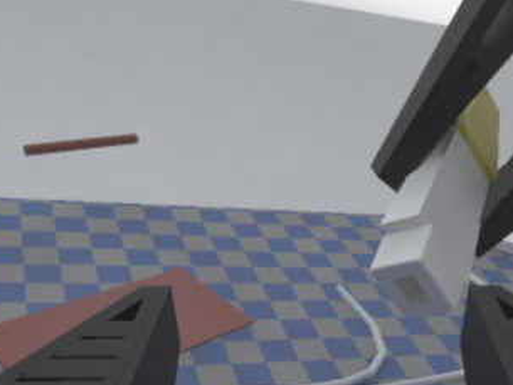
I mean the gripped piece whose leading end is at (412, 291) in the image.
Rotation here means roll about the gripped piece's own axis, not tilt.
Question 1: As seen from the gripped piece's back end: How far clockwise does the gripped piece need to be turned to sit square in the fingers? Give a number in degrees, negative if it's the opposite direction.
20
